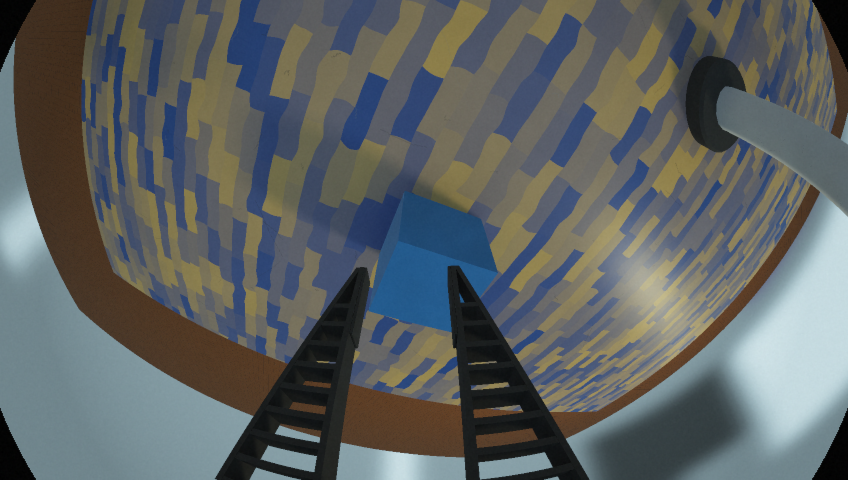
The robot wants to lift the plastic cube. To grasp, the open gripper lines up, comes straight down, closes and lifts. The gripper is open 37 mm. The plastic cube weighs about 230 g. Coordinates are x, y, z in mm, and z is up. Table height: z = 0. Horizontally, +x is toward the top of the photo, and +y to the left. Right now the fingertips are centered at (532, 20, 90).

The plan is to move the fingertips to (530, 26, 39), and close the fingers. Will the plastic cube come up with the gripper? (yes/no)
no
